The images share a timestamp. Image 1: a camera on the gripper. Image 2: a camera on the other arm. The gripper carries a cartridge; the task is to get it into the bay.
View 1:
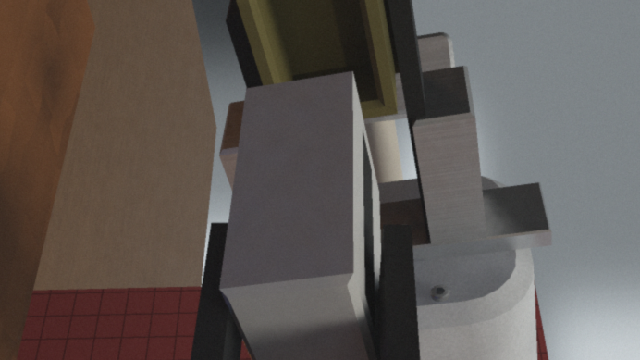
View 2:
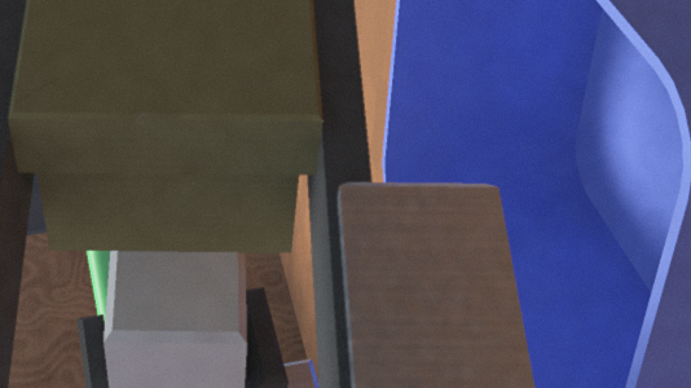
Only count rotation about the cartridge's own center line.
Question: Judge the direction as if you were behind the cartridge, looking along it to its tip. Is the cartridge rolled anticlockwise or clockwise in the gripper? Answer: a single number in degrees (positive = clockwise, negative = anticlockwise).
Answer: -12
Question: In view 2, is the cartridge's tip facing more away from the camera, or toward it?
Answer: toward
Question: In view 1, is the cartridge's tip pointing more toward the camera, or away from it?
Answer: away
